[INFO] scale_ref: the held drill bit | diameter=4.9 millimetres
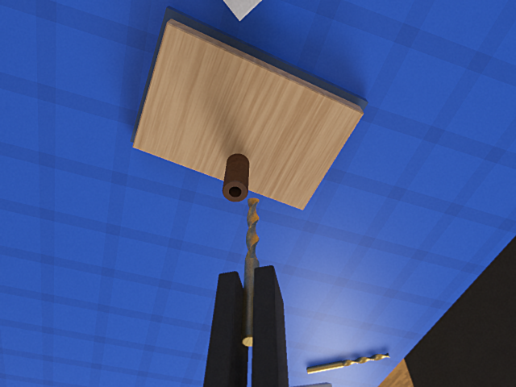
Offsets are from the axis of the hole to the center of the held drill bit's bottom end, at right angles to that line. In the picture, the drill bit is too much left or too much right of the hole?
Too much right

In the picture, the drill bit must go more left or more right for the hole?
More left

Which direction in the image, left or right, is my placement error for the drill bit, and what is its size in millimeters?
Right, 8 mm

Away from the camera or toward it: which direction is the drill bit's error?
Toward the camera.

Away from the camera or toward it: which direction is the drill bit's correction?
Away from the camera.

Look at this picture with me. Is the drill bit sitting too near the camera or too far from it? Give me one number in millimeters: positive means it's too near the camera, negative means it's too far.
+2 mm
